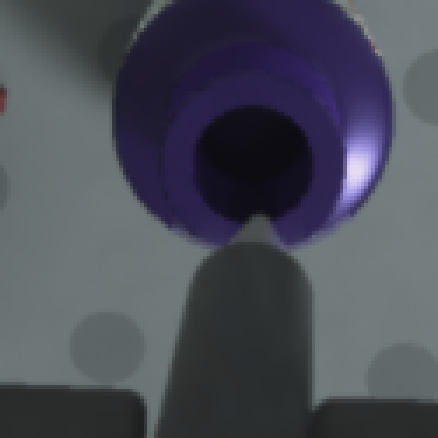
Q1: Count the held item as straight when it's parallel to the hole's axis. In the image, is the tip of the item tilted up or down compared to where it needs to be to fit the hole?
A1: up

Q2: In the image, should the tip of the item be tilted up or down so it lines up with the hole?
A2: down

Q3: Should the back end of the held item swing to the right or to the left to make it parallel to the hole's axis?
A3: Right

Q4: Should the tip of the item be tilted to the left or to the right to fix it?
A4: The tip should be tilted to the left.
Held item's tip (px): (259, 223)
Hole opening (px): (252, 165)
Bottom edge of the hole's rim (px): (252, 224)
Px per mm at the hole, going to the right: 9.9
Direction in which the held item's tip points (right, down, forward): [0.06, -0.17, 0.98]

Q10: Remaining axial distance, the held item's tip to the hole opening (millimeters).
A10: Can't tell exactly when looking along the axis: roughly 19 to 35 mm. A side view would settle it.
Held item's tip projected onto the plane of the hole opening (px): (258, 155)
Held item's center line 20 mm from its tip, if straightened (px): (261, 303)
